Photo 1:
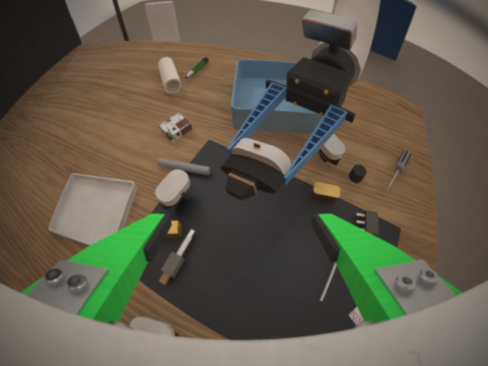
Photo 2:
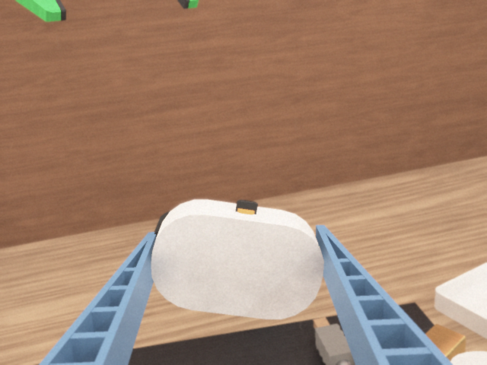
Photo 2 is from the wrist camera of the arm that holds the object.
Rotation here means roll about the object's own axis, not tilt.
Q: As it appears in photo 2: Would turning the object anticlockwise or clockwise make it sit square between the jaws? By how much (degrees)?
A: anticlockwise, 11 deg
